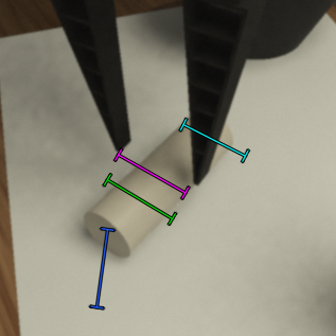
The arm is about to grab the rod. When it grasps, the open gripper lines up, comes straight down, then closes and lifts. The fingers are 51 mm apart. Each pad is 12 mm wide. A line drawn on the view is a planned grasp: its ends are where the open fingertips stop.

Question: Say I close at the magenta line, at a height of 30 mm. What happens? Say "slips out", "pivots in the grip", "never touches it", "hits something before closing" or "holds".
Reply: slips out
